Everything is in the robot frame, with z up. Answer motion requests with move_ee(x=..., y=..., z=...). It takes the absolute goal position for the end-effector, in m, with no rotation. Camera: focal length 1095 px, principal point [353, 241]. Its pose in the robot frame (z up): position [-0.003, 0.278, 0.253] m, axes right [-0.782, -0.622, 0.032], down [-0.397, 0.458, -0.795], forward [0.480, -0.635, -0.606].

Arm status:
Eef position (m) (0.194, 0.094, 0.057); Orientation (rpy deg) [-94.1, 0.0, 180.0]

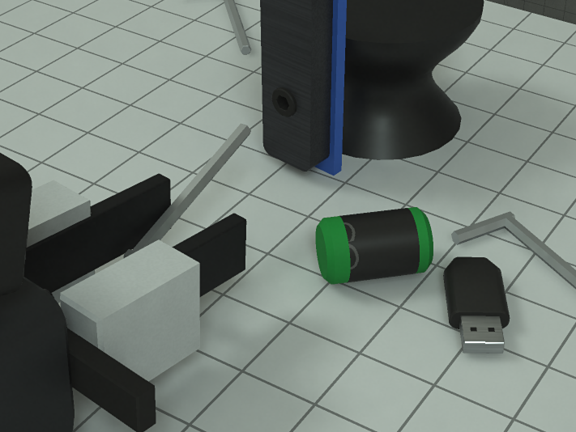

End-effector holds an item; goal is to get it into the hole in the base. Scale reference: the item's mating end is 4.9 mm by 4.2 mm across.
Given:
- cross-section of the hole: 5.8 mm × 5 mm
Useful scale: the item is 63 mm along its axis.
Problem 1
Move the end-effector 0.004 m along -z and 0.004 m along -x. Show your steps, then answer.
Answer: Now at (0.194, 0.094, 0.057)
Move by (-0.004, 0.000, -0.004)
x: 0.194 - 0.004 = 0.190
y: 0.094 + 0.000 = 0.094
z: 0.057 - 0.004 = 0.053
So: move_ee(x=0.190, y=0.094, z=0.053)
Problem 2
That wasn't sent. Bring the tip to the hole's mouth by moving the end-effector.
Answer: move_ee(x=0.200, y=0.069, z=0.053)
